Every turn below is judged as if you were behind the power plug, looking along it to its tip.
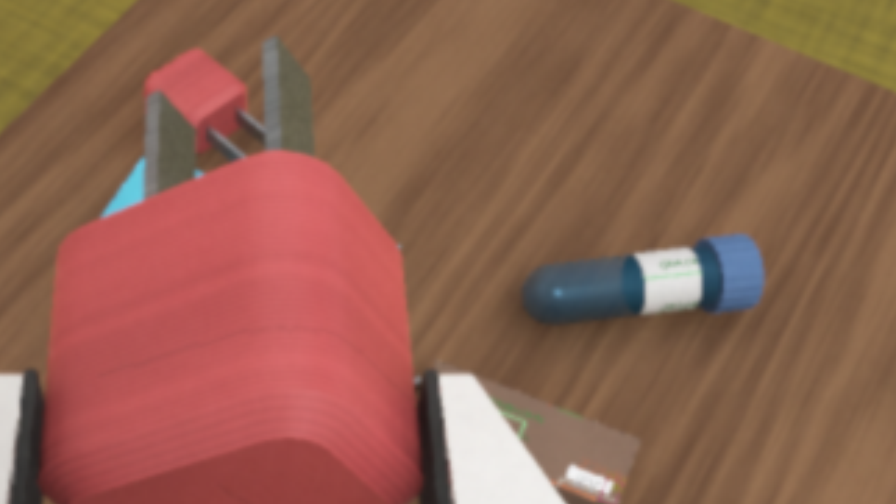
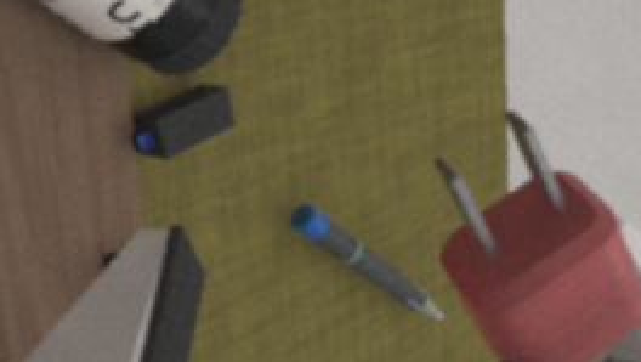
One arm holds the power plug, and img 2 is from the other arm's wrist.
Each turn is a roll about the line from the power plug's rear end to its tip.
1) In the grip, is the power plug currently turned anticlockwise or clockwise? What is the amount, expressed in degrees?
32° anticlockwise
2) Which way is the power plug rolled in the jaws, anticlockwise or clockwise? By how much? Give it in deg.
32° anticlockwise
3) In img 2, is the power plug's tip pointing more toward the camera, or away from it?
Toward
